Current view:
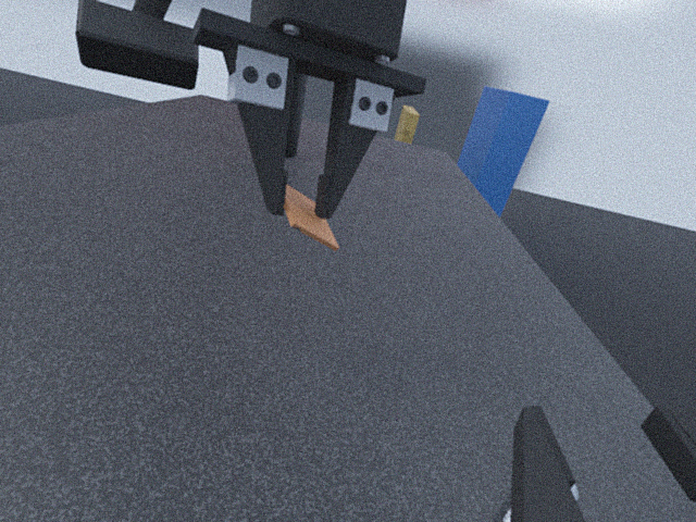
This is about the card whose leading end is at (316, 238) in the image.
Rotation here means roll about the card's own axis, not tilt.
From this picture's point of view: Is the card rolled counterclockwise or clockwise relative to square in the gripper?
Clockwise
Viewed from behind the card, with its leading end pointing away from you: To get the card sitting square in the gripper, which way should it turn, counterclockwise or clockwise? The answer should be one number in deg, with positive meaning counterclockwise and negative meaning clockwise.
-25.6
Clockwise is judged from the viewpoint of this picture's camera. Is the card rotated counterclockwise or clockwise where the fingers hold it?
Clockwise
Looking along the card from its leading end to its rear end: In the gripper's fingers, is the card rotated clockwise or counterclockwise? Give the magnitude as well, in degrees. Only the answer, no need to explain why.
25.6° clockwise
